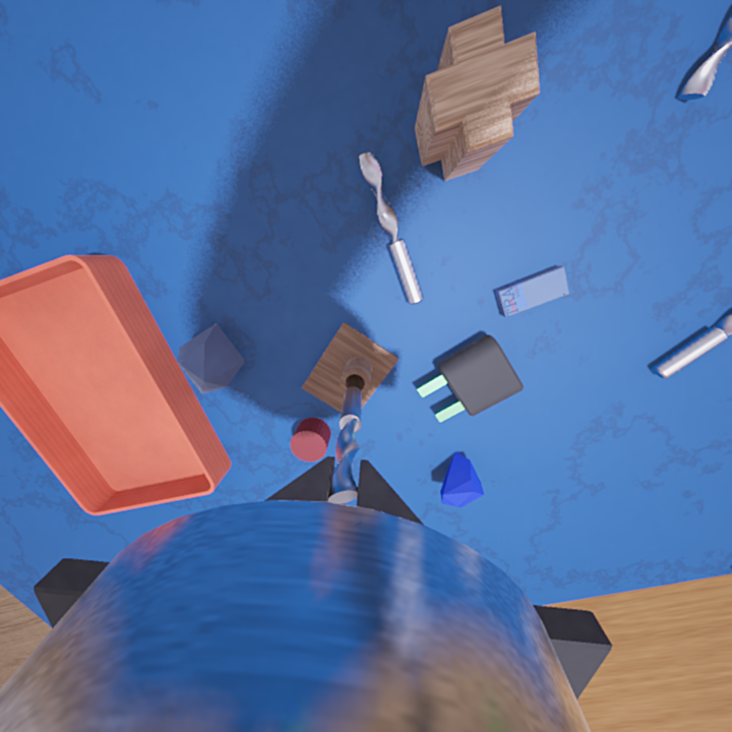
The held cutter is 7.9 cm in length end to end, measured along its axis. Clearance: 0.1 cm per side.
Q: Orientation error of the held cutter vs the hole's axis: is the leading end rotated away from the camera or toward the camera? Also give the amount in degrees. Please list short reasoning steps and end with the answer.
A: If it were straight, the held cutter would be seen about 27° from end-on
It's seen about 23° from end-on
Its tail end leans 27 - 23 = 4° toward the camera, so its leading end points away from the camera
So: Away, 4 deg

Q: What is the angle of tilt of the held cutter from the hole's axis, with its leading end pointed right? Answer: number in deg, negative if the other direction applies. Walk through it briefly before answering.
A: Leading end at (353, 393)
50 mm back along its center line: (348, 443)
If it were straight, that would be at (339, 449)
The difference has a component of 7.1 px right
At about 2.48 px/mm, that's 7.1 / 2.48 = 2.9 mm
Its tail end leans asin(2.9 / 50) = 3° that way, so its leading end points left
So: -3
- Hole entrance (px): (354, 383)
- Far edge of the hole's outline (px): (352, 392)
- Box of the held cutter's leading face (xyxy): [346, 387, 360, 400]
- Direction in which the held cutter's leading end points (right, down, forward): [0.00, -0.31, 0.95]
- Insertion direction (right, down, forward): [0.07, -0.36, 0.93]
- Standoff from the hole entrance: 6.4 mm
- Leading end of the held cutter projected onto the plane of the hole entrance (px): (354, 389)
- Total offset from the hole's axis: 3.6 mm
